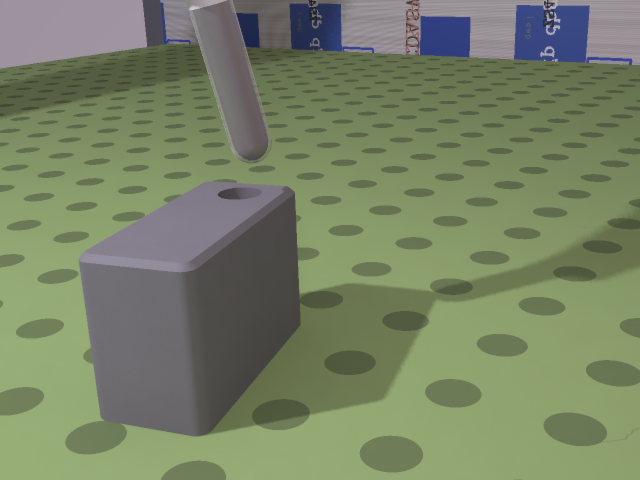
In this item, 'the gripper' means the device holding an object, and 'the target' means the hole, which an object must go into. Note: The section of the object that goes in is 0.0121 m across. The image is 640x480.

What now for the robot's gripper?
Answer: Tilt the object's upper end 12.7° right, pivoting on its tip. Move the object 6 mm left and 3 mm to the far side. Then guide it straight in.
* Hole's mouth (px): (239, 193)
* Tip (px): (256, 161)
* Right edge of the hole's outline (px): (261, 192)
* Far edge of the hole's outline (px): (239, 187)
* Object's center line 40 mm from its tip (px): (216, 24)
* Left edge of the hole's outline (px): (217, 194)
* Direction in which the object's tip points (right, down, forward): [0.25, 0.91, 0.34]
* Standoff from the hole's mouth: 10 mm
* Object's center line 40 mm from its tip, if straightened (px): (248, 19)
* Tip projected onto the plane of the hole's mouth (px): (258, 194)
